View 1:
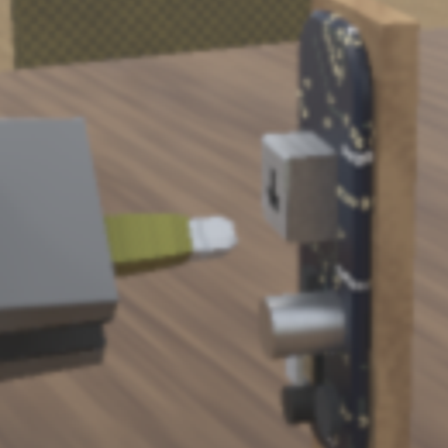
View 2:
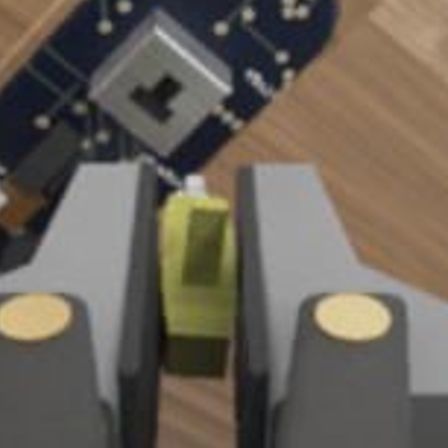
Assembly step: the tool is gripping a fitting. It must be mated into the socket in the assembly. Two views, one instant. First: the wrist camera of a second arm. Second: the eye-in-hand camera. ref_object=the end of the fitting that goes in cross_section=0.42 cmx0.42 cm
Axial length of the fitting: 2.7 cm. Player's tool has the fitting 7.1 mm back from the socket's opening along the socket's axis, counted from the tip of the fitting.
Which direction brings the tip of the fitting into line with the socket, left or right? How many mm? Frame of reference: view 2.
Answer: Left, 3.7 mm

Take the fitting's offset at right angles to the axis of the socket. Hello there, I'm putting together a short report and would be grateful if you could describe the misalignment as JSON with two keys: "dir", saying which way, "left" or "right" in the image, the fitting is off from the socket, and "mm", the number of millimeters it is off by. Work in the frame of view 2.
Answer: {"dir": "right", "mm": 3.7}

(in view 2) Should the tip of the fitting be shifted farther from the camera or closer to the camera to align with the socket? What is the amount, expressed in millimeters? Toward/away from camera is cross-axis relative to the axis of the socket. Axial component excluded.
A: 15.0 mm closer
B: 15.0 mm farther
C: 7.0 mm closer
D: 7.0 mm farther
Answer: C

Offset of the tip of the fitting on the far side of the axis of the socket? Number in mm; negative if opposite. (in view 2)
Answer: 7.0

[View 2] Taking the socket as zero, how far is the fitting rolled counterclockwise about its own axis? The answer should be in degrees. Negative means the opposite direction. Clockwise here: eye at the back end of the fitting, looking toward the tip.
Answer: 36.0

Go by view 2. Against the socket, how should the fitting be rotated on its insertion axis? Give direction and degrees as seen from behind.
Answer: Clockwise 36.0°
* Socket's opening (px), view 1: x=273, y=189
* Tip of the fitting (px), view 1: x=233, y=234
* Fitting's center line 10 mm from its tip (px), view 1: x=149, y=243
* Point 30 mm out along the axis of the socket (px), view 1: x=25, y=210
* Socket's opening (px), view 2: x=159, y=95
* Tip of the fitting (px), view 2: x=192, y=187
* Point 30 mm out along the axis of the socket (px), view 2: x=150, y=249
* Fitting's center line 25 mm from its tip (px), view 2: x=196, y=339
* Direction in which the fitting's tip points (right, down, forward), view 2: [-0.02, -0.47, 0.88]
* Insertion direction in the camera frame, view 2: [-0.01, -0.46, 0.89]
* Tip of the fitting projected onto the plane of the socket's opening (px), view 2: x=192, y=155
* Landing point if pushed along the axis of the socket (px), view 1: x=290, y=229

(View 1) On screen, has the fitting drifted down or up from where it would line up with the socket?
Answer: Down
